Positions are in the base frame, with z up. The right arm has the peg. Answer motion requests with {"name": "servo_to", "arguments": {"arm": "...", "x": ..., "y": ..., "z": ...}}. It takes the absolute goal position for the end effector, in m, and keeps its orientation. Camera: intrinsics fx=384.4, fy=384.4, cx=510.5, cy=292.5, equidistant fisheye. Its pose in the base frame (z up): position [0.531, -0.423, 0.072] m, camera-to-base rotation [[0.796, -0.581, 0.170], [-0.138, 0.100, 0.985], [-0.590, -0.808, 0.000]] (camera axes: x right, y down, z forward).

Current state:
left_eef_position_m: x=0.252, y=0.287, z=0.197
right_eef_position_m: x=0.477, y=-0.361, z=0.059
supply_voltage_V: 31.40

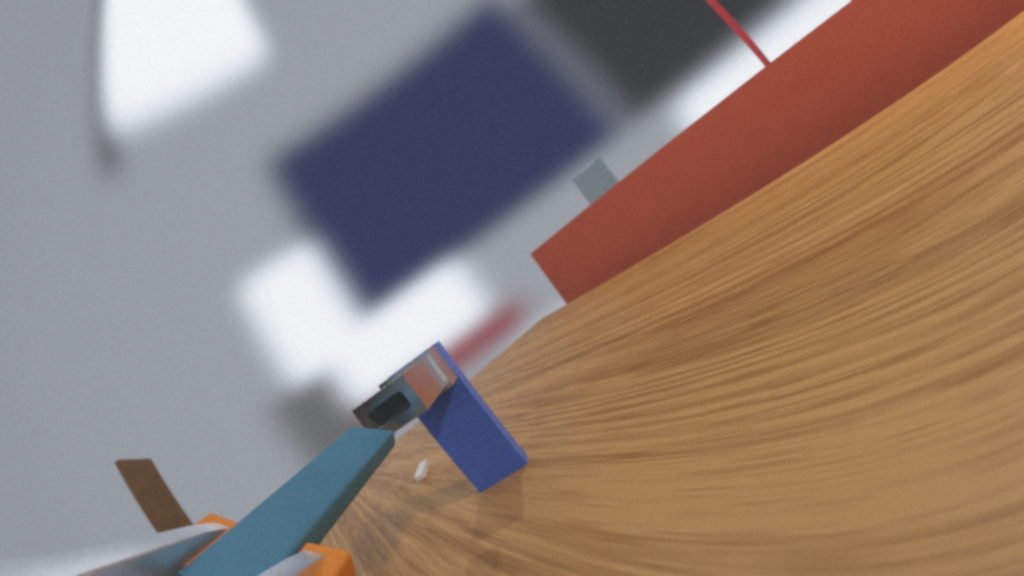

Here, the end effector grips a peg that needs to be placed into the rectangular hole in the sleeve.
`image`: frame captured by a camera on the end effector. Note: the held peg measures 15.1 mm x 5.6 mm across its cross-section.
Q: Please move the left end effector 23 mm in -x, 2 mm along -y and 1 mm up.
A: {"name": "servo_to", "arguments": {"arm": "left", "x": 0.229, "y": 0.285, "z": 0.198}}
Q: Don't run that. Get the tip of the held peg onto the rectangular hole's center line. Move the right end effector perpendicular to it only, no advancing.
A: {"name": "servo_to", "arguments": {"arm": "right", "x": 0.483, "y": -0.362, "z": 0.062}}
